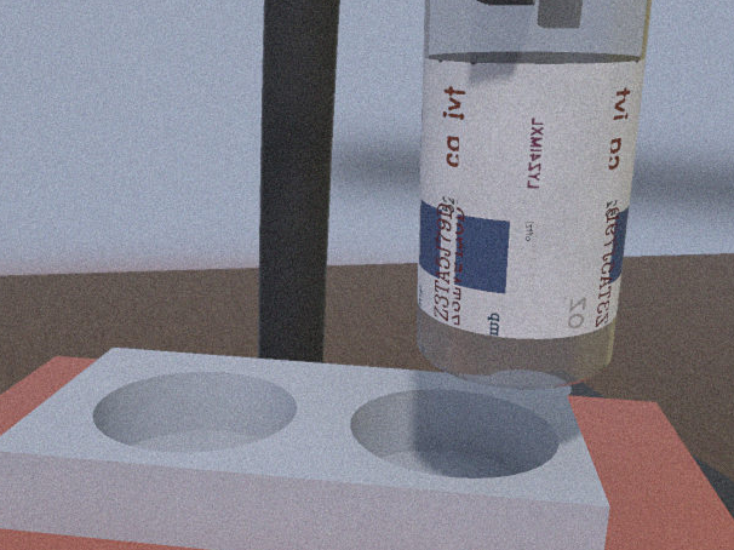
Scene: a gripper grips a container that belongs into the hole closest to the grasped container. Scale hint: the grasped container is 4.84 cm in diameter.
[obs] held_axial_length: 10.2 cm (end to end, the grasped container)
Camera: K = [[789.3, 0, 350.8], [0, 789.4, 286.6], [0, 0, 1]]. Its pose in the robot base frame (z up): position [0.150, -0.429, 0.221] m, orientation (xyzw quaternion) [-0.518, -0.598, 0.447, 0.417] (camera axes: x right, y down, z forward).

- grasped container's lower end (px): (511, 350)
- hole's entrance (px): (453, 428)
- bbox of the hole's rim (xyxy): [350, 389, 558, 478]
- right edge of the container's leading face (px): (601, 356)
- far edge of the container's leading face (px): (511, 318)
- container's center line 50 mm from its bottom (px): (524, 154)
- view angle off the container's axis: 66.5°
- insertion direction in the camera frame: [-0.04, 0.97, 0.25]
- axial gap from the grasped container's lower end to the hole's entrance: 26.1 mm
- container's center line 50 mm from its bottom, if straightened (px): (529, 151)
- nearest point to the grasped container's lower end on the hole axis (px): (459, 337)
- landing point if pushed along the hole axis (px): (502, 444)
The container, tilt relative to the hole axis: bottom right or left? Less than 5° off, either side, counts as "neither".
neither
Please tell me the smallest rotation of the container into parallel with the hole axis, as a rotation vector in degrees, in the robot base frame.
[-2, -5, 0]
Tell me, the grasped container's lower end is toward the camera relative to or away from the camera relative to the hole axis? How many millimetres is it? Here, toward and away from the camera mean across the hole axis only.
toward, 6.4 mm
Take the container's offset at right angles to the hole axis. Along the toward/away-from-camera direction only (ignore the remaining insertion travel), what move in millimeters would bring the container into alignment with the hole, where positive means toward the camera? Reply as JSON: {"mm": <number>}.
{"mm": -6.4}
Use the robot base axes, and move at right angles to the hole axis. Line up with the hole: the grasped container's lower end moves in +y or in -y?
-y
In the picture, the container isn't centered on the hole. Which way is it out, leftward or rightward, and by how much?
Rightward, 13.5 mm
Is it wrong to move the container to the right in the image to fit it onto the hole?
Yes
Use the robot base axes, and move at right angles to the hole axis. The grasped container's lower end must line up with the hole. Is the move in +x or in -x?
-x
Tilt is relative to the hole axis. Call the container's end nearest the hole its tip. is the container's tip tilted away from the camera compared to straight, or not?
yes
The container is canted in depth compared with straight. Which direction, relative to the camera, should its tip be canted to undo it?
Toward the camera
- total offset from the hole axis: 14.9 mm
